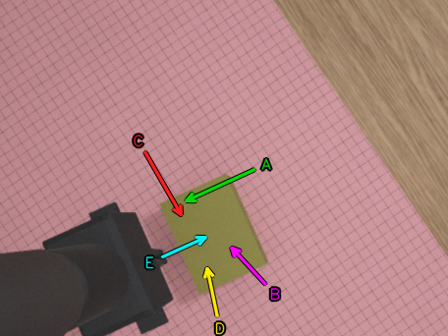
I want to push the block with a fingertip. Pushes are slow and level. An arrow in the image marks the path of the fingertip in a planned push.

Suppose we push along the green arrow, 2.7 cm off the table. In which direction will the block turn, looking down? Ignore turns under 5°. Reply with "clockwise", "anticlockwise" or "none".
anticlockwise
